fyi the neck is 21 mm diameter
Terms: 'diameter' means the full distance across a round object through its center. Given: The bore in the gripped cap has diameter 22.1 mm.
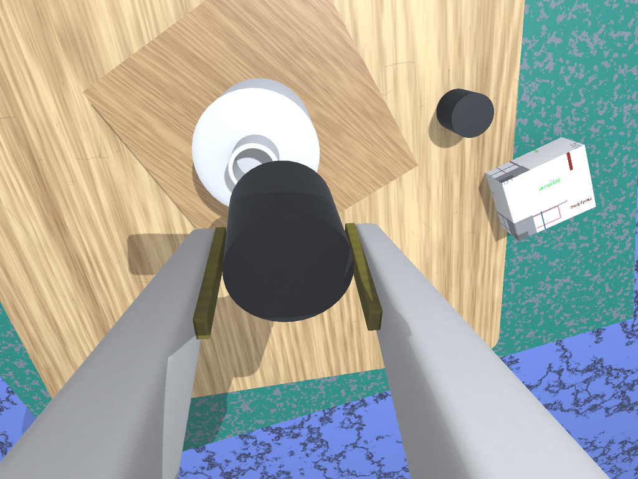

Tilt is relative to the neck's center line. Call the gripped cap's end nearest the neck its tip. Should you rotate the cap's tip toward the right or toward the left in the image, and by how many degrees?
Toward the right, 3°
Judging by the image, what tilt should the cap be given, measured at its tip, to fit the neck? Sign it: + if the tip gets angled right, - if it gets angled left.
3°
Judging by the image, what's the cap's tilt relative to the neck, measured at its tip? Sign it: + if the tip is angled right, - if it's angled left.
-3°
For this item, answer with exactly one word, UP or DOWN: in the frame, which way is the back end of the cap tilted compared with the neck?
DOWN
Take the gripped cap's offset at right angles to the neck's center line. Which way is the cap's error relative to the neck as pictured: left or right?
Right
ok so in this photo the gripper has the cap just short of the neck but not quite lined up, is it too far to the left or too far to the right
too far to the right
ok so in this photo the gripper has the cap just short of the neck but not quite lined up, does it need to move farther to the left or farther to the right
farther to the left
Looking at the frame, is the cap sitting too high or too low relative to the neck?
Too high
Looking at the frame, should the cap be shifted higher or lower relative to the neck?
Lower
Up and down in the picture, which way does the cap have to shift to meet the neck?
Down
